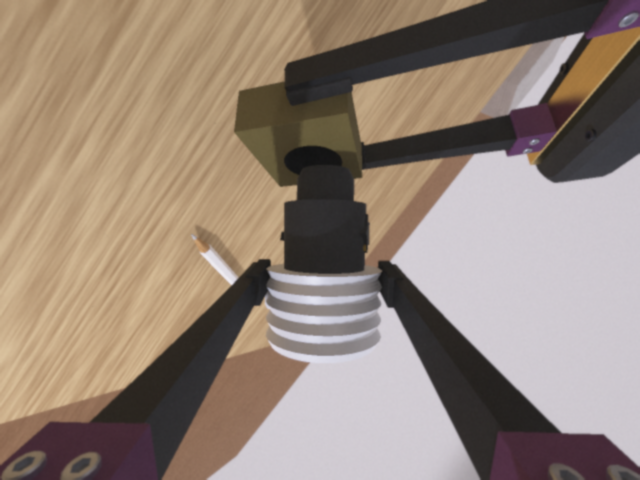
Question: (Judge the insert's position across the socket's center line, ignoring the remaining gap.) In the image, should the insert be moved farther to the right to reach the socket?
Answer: No
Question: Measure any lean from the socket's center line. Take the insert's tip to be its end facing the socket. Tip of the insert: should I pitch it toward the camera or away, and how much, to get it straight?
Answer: Away, 17.8°
